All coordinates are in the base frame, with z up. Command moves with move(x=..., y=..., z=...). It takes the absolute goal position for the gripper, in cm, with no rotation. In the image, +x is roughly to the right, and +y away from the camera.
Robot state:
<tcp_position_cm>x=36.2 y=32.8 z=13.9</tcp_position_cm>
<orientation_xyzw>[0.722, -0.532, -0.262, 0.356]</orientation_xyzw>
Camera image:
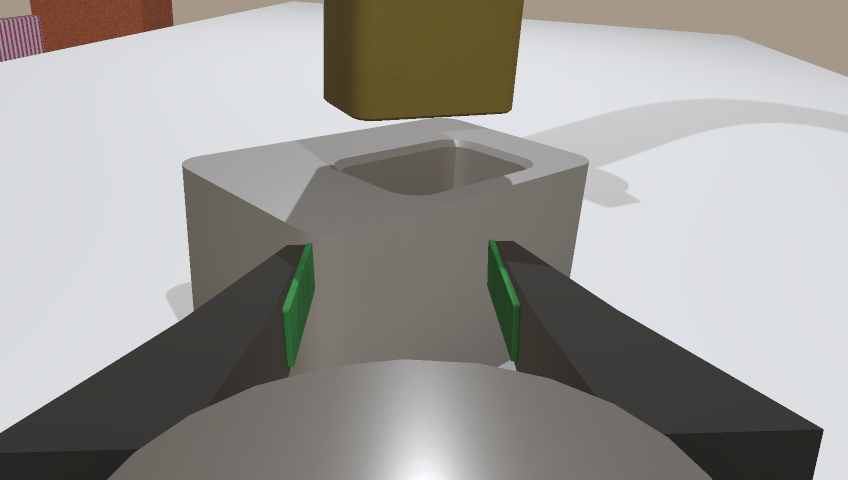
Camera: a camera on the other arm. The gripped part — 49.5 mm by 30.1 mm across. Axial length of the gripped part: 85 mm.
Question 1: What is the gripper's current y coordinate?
32.8 cm
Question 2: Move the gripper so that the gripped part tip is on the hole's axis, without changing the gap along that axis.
move(x=36.9, y=32.9, z=13.9)
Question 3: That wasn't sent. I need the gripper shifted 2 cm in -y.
move(x=36.2, y=30.8, z=13.9)
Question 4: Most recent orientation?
[0.722, -0.532, -0.262, 0.356]
